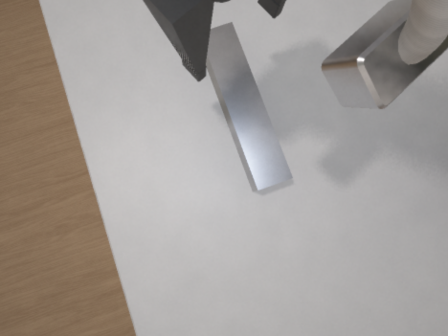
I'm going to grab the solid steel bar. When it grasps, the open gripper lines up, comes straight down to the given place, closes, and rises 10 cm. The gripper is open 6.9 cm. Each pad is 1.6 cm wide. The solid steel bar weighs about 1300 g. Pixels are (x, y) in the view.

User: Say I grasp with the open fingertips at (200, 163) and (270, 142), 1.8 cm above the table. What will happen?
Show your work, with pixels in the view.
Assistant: Way in: a finger hits the solid steel bar at (271, 129).
Answer: A finger hits the solid steel bar on the way in.
